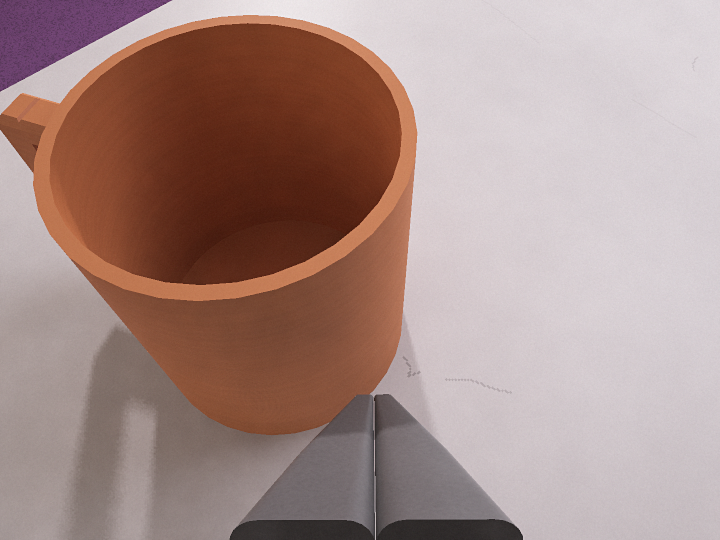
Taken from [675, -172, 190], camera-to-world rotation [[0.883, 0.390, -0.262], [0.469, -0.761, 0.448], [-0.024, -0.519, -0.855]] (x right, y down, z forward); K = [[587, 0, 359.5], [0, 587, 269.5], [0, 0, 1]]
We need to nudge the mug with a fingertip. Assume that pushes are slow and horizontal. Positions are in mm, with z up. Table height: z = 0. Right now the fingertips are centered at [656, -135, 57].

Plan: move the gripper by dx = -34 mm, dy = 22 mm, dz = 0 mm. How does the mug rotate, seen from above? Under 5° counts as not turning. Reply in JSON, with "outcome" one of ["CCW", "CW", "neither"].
{"outcome": "neither"}
